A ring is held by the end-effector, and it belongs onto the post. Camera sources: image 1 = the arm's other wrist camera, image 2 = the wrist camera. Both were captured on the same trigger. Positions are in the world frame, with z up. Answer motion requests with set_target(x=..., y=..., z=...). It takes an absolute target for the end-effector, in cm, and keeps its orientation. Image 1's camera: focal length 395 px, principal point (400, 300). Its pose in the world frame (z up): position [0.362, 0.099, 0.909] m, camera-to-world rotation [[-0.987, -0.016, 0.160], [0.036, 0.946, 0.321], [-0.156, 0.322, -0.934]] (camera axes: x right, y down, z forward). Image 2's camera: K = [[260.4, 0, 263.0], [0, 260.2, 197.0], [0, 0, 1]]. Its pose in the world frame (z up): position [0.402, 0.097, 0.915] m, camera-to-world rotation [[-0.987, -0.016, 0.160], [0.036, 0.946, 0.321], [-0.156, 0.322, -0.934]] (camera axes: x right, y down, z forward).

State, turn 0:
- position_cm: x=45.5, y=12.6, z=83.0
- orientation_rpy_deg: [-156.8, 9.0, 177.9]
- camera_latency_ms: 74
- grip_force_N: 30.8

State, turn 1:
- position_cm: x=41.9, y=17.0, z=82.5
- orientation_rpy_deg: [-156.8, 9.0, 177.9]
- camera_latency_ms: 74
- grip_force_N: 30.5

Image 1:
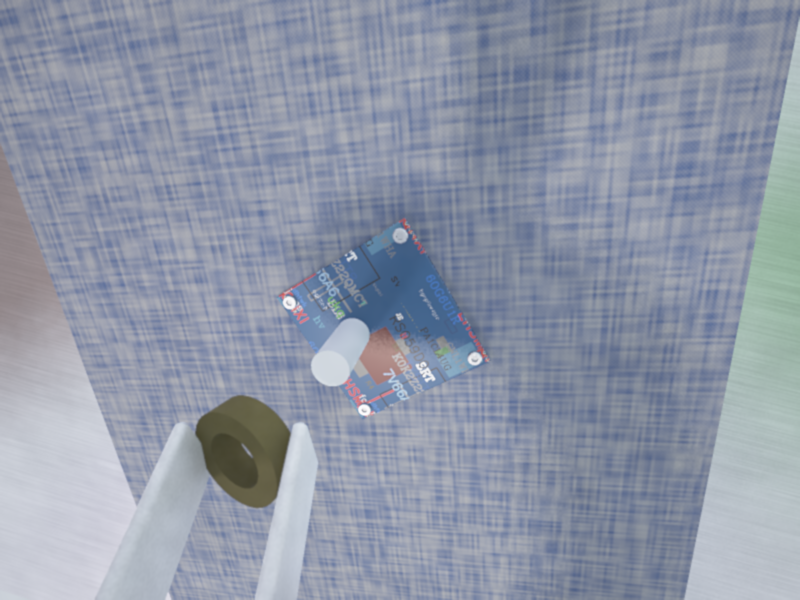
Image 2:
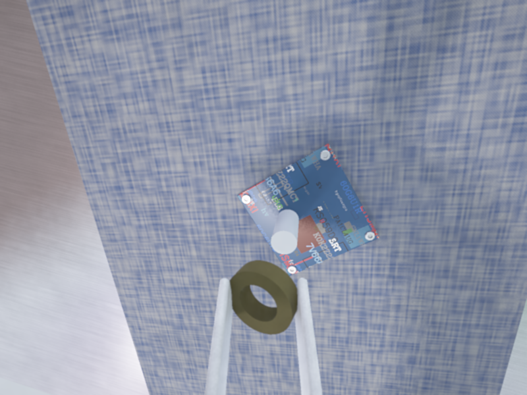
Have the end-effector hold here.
set_target(x=41.9, y=17.0, z=82.5)
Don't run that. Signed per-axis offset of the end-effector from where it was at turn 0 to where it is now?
x=-3.6, y=4.4, z=-0.5
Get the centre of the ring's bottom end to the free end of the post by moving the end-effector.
set_target(x=41.6, y=17.6, z=77.2)
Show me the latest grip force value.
30.5 N
